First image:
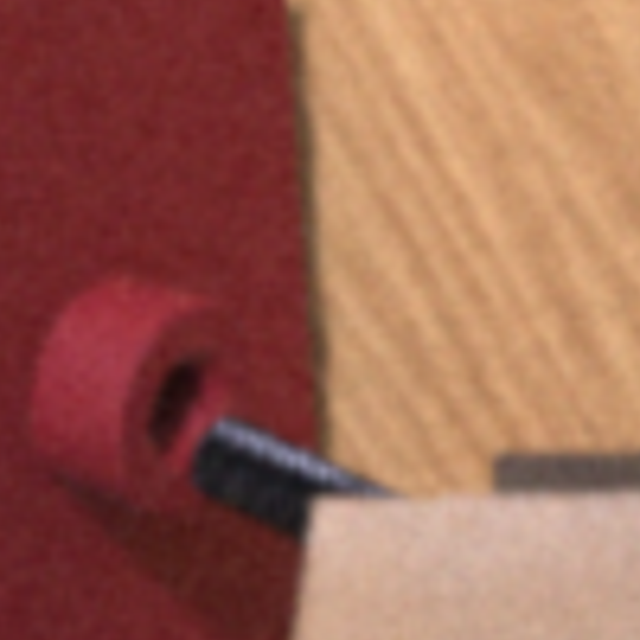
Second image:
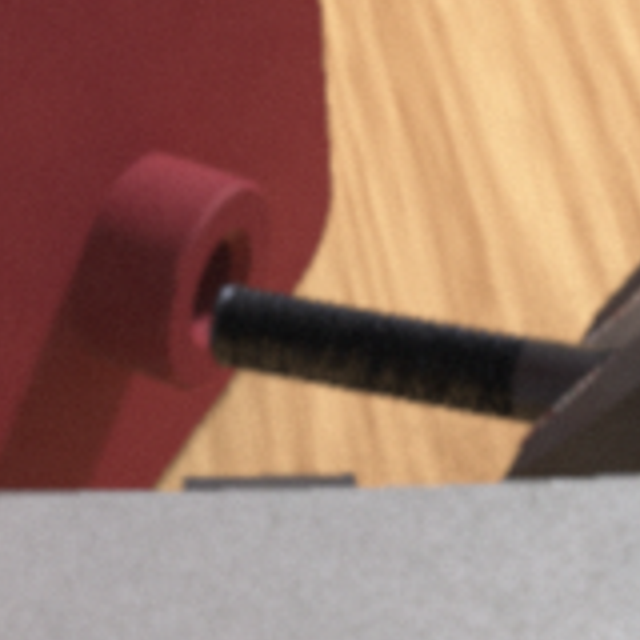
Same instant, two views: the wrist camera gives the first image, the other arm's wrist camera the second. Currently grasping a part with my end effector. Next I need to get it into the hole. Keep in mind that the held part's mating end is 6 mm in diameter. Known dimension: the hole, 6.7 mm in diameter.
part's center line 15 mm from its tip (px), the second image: [421, 361]
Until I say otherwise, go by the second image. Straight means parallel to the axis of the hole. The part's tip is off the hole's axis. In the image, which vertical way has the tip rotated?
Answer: Down
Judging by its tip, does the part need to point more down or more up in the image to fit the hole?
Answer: up
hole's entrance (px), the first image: [188, 411]
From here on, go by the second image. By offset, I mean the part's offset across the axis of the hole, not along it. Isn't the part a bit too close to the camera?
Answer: Yes
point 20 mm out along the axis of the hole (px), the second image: [480, 374]
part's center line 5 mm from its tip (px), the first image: [268, 480]
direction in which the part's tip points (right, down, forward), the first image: [-0.77, -0.19, 0.61]
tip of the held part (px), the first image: [218, 456]
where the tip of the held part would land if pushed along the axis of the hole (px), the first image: [193, 448]
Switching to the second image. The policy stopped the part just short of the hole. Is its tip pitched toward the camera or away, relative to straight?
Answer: Its tip is pitched away from the camera.
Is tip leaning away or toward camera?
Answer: away
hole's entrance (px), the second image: [222, 287]
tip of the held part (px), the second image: [228, 325]
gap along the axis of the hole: 2 mm
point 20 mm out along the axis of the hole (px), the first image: [439, 488]
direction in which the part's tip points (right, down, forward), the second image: [-0.85, -0.09, 0.52]
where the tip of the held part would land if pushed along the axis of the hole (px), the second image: [201, 316]
